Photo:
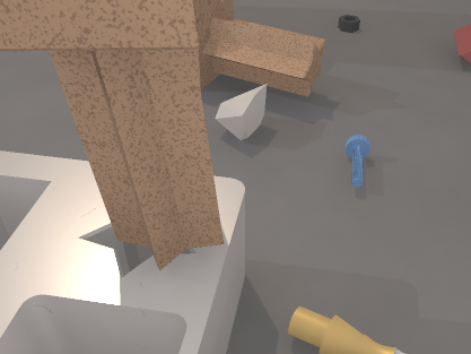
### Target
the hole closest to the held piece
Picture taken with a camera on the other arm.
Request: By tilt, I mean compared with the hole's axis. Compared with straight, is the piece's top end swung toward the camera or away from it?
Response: The top end is swung away from the camera.
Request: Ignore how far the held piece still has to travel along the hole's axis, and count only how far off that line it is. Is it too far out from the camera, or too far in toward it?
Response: Too far in toward the camera, 4.5 mm.
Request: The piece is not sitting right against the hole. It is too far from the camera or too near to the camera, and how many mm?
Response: Too near to the camera, by 4.5 mm.
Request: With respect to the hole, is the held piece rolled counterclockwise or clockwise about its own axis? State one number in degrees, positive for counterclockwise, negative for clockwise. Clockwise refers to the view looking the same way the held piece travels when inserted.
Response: 3
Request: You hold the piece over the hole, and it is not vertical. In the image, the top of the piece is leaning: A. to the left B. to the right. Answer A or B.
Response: A
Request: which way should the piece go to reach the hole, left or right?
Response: left
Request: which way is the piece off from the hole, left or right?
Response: right
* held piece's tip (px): [174, 232]
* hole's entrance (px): [143, 232]
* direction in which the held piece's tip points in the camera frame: [0.06, 0.70, 0.72]
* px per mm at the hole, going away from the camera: 1.9
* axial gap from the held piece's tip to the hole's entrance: 0.15 cm
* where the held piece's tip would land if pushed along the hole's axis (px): [175, 235]
